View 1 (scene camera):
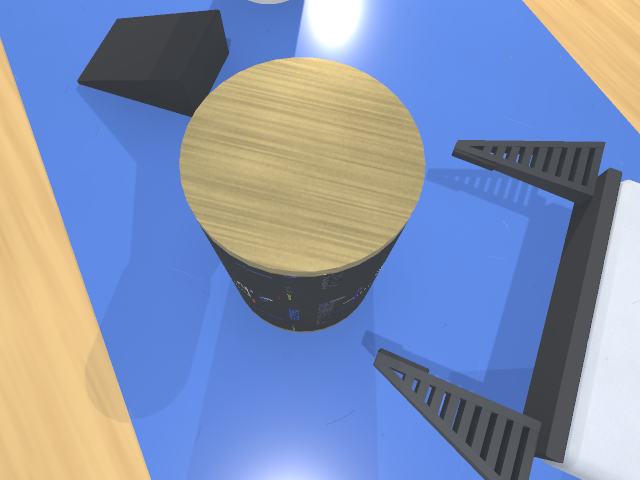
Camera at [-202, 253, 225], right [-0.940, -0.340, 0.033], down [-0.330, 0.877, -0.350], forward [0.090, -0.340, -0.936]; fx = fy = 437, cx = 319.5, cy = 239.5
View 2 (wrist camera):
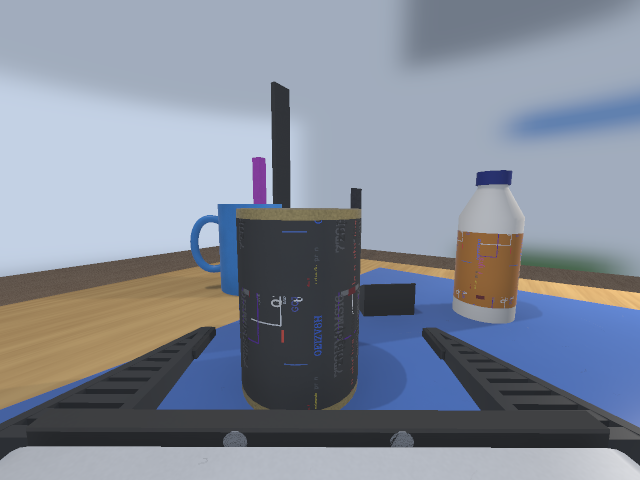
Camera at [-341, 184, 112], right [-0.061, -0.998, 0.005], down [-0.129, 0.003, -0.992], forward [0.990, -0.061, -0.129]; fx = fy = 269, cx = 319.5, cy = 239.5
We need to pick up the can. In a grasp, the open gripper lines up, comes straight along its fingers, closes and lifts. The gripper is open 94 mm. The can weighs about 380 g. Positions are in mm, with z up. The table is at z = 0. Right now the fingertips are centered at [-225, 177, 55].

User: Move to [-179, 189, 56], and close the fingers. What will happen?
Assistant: It's held firmly, and lifts cleanly.

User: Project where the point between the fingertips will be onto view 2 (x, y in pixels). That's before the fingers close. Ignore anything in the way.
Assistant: [297, 296]
